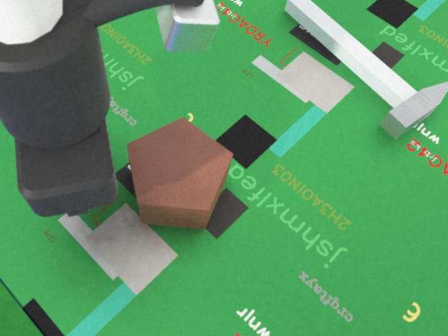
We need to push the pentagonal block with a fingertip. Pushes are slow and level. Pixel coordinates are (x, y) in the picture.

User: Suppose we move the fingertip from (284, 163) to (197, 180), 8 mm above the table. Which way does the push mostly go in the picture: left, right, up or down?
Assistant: left

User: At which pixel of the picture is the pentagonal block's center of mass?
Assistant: (177, 176)

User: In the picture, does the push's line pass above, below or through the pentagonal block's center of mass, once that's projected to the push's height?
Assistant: Through it

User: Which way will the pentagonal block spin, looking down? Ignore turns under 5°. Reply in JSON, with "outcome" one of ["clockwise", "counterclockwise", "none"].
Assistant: {"outcome": "none"}
